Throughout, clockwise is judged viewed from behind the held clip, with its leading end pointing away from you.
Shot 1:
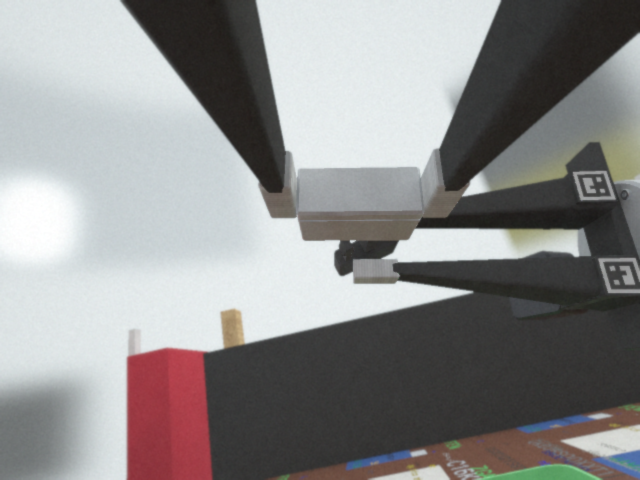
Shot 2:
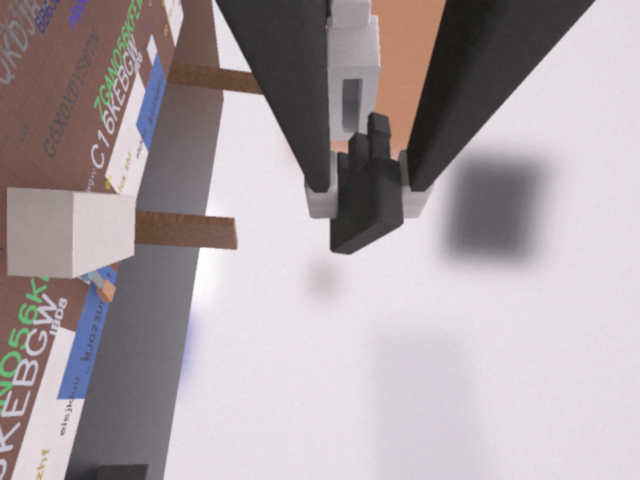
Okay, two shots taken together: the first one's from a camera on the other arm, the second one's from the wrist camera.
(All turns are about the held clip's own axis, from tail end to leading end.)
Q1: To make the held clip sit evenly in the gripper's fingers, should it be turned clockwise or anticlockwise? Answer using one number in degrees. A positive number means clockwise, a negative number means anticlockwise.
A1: -25

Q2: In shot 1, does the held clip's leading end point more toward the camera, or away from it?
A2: Toward
